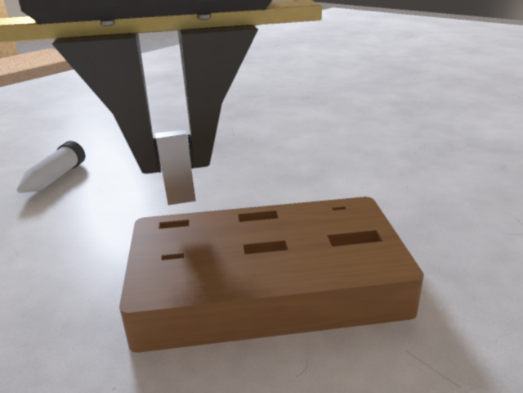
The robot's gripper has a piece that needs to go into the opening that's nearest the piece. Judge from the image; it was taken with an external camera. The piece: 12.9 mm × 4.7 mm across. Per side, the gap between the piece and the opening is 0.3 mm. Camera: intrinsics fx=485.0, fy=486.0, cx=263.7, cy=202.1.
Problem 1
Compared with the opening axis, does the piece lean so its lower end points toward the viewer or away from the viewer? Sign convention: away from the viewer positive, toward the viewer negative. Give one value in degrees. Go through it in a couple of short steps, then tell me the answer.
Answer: Lower end at (181, 200)
30 mm back along its center line: (172, 141)
If it were straight, that would be at (173, 140)
The difference has a component of 0.4 px toward the viewer
At about 0.88 px/mm, that's 0.4 / 0.88 = 0.5 mm
Its upper end leans asin(0.5 / 30) = 1° that way, so its lower end points away from the viewer
=> 1

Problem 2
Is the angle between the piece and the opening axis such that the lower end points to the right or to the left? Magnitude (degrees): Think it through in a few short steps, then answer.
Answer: Lower end at (181, 200)
30 mm back along its center line: (172, 141)
If it were straight, that would be at (173, 140)
The difference has a component of 1.6 px to the left
At about 2.35 px/mm, that's 1.6 / 2.35 = 0.7 mm
Its upper end leans asin(0.7 / 30) = 1° that way, so its lower end points to the right
=> Right, 1 degree

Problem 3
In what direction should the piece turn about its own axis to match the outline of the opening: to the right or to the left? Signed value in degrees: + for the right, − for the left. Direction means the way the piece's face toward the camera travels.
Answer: -4

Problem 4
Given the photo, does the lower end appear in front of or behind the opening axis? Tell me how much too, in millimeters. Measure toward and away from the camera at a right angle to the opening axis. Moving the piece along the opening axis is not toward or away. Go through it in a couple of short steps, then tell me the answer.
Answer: Lower end at (181, 200), opening at (174, 224)
Gap along the axis ≈ 11.4 mm
Pushed straight in, it lands at (184, 221)
Its miss has a component of 1.0 px away from the viewer
Scale that way ≈ 1.11 px/mm
Offset = 1.0 / 1.11 = 0.9 mm
=> Behind, 0.9 mm
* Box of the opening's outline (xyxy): [159, 219, 188, 228]
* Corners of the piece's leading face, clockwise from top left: (167, 200), (195, 196), (196, 201), (167, 205)
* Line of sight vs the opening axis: 58 degrees
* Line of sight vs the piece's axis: 60 degrees
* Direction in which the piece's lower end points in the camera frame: [0.05, 0.85, 0.52]
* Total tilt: 2 degrees
